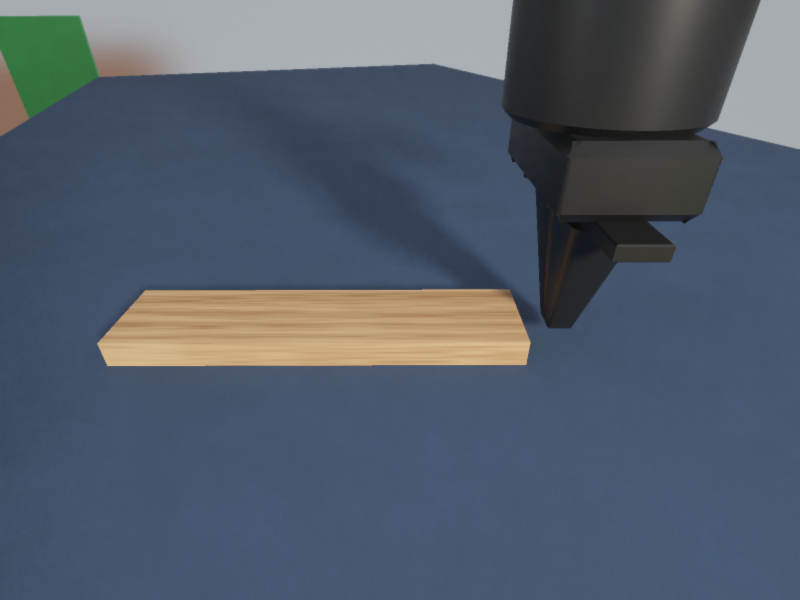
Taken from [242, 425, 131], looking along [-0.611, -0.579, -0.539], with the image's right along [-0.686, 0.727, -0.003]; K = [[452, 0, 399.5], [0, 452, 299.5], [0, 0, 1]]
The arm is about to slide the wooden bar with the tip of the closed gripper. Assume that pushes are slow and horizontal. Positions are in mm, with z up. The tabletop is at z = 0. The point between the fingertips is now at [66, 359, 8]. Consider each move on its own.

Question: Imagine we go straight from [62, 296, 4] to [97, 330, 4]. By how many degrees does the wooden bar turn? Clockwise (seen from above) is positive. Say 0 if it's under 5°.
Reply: 16

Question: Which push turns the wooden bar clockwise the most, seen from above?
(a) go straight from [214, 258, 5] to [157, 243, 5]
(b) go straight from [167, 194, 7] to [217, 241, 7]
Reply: (a)

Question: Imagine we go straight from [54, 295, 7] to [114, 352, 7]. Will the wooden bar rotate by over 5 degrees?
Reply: Yes
